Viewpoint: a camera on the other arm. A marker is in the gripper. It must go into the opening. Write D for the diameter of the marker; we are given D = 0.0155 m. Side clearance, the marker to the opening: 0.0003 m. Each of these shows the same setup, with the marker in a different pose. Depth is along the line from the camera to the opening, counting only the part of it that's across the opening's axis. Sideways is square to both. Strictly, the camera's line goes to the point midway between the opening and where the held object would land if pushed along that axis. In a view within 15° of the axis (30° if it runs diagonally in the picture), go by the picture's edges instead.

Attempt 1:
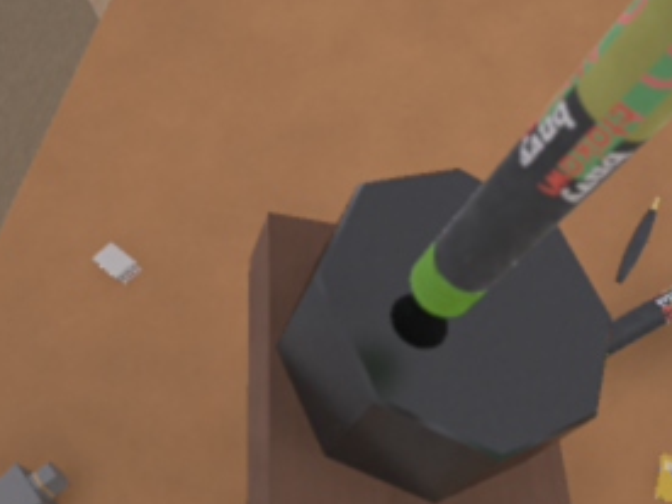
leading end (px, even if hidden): (440, 287)

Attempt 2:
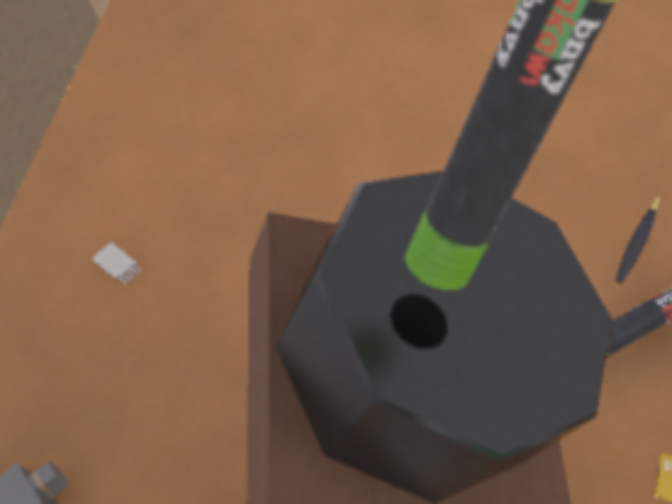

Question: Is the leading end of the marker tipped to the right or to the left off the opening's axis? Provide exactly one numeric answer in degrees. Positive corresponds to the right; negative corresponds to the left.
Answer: 10
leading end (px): (436, 269)

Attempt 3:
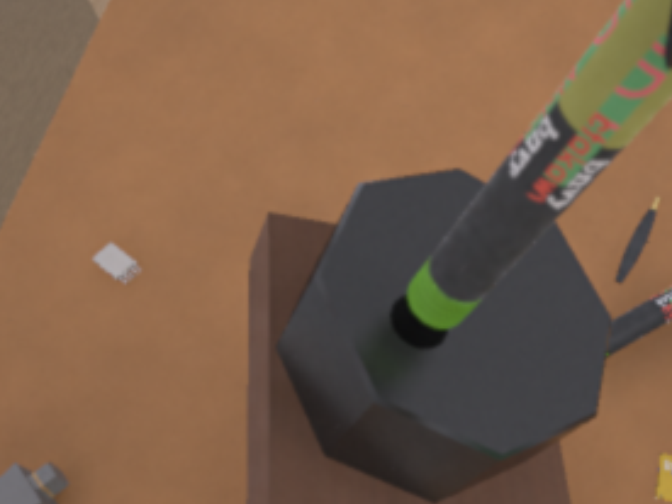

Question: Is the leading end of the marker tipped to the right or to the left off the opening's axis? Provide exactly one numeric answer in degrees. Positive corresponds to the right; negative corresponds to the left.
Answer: 0
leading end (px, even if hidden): (435, 302)

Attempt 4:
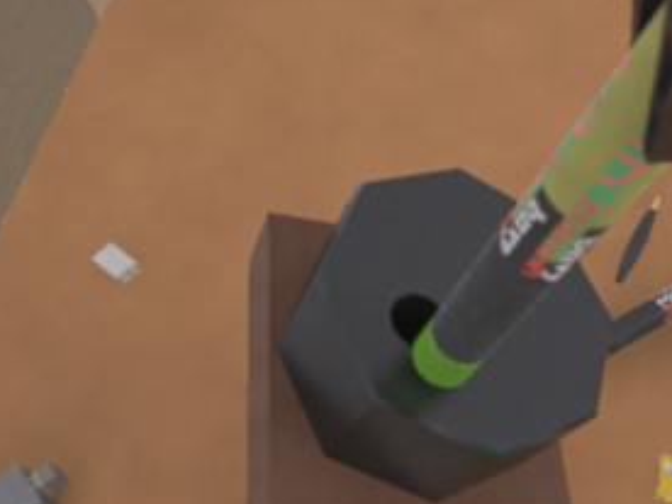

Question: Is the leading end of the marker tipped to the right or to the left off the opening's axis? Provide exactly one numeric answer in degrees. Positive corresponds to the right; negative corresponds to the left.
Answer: 3
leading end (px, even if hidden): (441, 360)

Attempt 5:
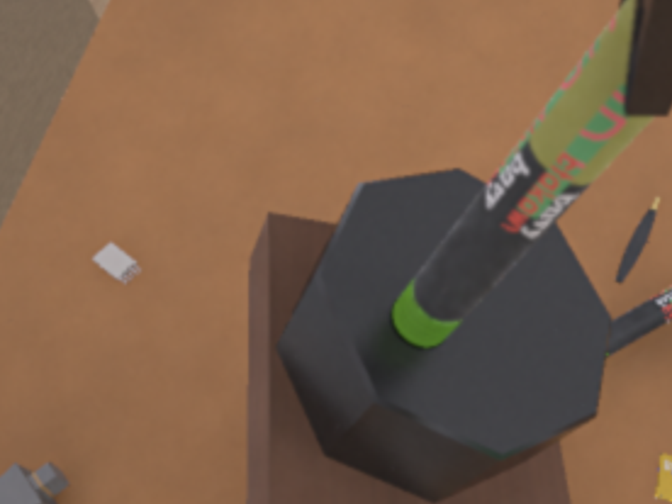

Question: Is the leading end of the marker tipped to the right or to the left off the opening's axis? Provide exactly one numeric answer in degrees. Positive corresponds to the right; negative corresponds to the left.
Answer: 0
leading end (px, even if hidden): (420, 320)

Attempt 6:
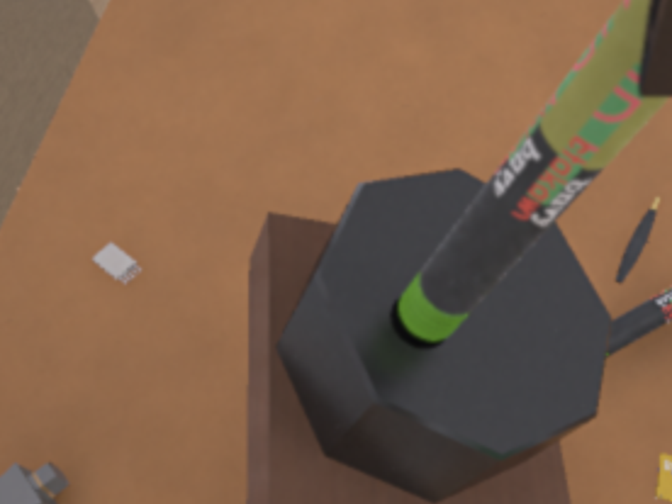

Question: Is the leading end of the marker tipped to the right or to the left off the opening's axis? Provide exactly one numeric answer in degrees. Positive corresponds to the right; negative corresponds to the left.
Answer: 0
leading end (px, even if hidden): (426, 314)

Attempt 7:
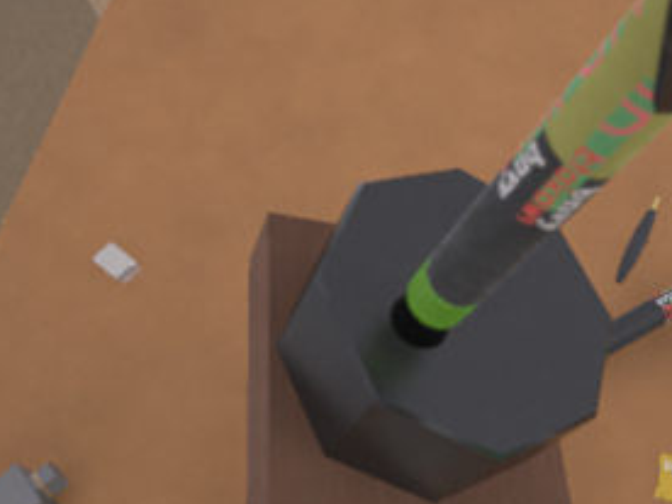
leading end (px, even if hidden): (435, 300)

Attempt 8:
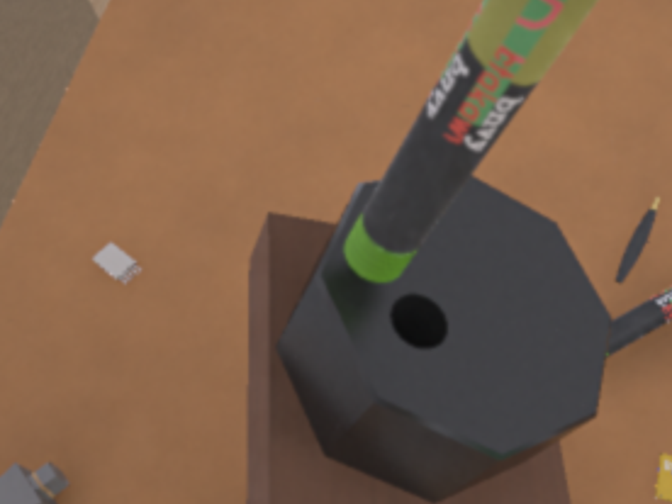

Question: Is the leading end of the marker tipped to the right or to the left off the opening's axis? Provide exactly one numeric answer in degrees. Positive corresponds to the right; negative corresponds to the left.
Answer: 0
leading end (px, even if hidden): (373, 257)
